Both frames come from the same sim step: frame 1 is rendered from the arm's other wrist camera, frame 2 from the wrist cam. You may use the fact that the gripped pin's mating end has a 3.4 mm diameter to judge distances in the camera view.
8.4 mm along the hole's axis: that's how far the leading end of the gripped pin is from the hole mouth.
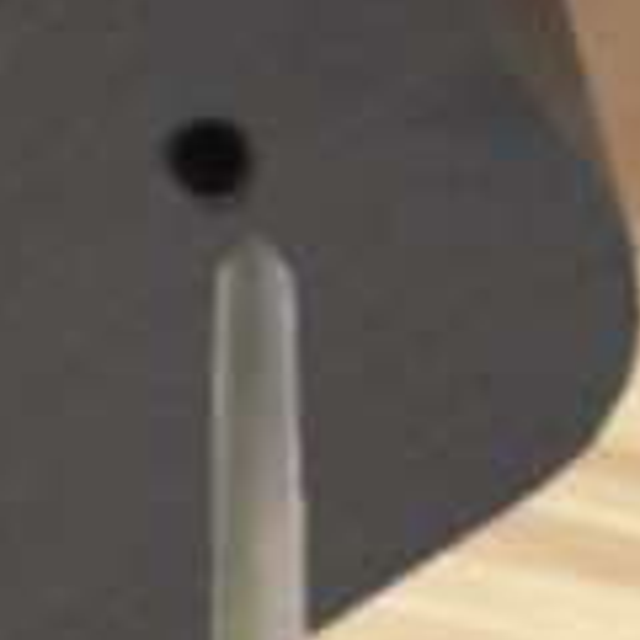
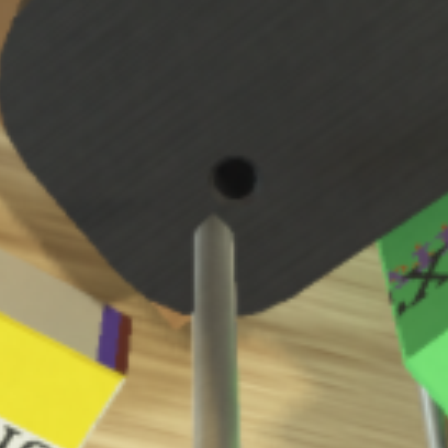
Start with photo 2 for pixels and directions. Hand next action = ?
Shift the gripped pin 2.1 mm to the right. Then slide it straight in.

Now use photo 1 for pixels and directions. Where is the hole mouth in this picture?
[209, 165]

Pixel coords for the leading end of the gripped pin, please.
[253, 238]

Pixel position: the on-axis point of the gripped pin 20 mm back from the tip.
[256, 437]

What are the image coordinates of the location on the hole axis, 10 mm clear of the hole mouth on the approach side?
[208, 251]

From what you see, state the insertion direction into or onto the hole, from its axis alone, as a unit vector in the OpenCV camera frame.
[-0.02, -0.48, 0.88]

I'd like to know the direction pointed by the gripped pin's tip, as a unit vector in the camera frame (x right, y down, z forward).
[-0.02, -0.47, 0.88]

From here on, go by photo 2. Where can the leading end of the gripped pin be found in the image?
[213, 215]

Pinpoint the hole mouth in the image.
[235, 181]

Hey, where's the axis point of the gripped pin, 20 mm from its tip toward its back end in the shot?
[214, 316]

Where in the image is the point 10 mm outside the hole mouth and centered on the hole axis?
[237, 223]

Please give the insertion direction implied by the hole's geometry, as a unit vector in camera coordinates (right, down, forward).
[-0.02, -0.47, 0.89]

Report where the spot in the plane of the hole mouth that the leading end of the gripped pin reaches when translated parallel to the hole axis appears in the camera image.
[213, 180]

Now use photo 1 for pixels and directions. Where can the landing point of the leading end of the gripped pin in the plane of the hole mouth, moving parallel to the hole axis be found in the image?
[252, 166]
